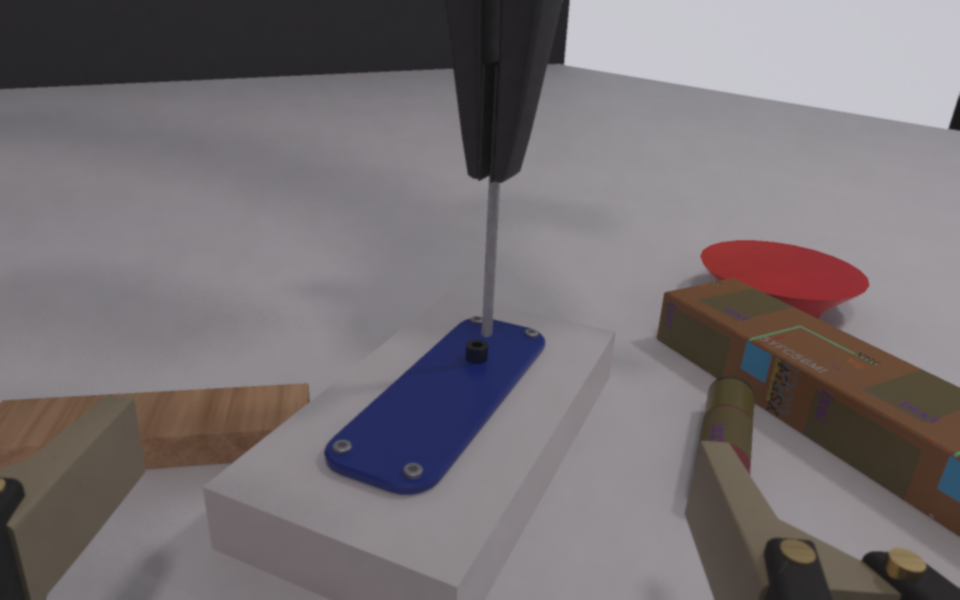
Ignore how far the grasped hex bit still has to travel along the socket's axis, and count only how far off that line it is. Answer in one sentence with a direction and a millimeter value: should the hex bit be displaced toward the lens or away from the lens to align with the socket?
It should be displaced 2 mm away from the lens.
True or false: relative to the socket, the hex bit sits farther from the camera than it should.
False
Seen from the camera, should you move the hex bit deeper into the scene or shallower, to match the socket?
Deeper
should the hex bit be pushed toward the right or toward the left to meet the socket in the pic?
toward the left
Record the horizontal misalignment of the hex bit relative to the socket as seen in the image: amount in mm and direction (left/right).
3 mm right
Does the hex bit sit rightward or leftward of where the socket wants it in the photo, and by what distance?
Rightward, 3 mm
